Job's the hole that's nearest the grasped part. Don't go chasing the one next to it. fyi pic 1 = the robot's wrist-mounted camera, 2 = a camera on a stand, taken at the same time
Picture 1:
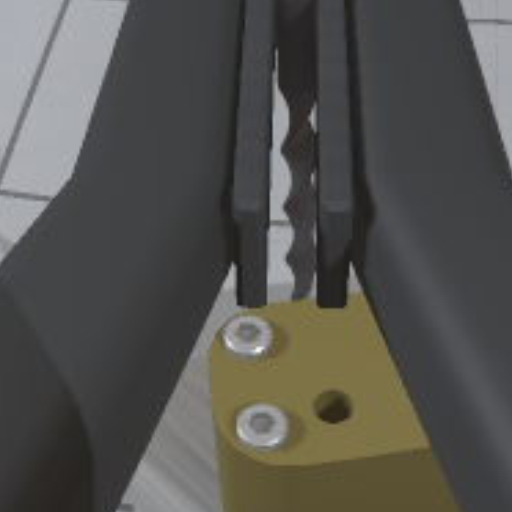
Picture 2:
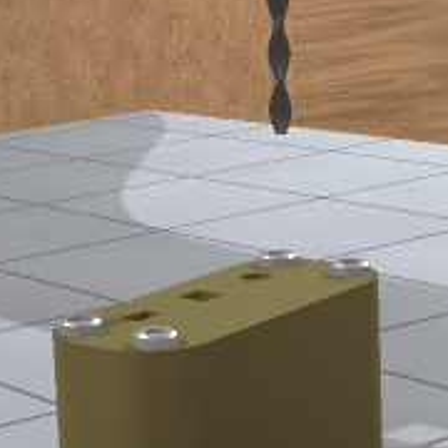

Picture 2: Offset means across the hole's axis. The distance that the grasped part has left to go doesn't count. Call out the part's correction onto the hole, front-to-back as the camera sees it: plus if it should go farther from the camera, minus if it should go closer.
-1.3 mm

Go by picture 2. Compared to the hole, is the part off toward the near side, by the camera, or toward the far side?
Toward the far side, 1.3 mm.

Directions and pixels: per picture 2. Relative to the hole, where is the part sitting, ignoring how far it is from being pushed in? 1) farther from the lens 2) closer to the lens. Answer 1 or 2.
1

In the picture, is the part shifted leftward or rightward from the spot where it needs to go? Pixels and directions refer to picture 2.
It's shifted rightward.
